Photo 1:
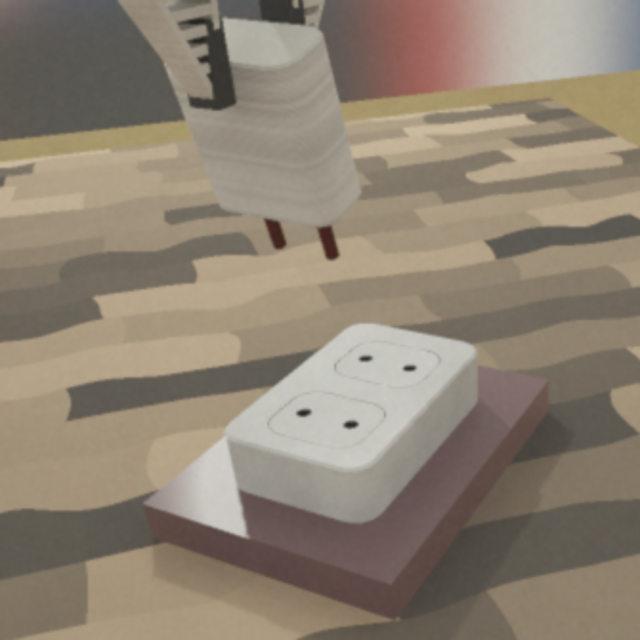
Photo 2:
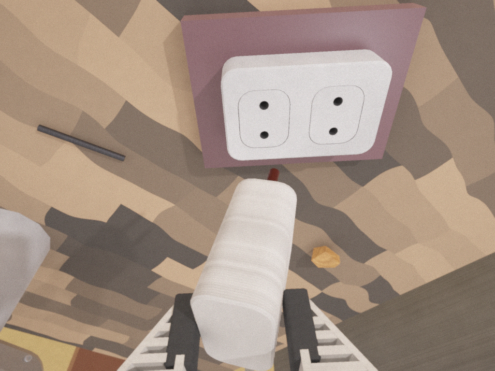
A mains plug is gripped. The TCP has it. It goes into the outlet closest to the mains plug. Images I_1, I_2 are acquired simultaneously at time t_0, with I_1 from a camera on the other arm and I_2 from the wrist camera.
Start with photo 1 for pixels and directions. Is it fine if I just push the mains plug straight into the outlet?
No. Swing the mains plug's rear end 8 degrees right and 13 degrees farther from the camera, pivoting on its tip. Shift the mains plug 0.8 mm left and 1.1 mm farther from the camera. Then slide it straight in.

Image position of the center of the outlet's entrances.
(327, 418)

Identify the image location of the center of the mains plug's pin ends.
(306, 251)

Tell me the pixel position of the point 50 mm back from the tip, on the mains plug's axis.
(256, 93)

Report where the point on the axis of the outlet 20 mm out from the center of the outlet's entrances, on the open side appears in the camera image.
(319, 367)

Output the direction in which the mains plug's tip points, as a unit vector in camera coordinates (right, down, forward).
[0.12, 0.64, 0.76]

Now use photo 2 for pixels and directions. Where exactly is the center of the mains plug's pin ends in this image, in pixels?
(273, 189)

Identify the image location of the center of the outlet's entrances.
(264, 120)

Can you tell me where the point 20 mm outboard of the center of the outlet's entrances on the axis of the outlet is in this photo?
(267, 138)

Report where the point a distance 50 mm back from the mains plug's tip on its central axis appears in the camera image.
(246, 294)

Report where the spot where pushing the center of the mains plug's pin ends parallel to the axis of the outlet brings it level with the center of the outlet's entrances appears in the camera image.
(263, 122)

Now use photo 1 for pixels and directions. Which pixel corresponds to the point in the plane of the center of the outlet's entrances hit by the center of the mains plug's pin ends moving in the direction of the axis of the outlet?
(329, 420)

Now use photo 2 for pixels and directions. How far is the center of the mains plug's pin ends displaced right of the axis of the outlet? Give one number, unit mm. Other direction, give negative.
-0.5
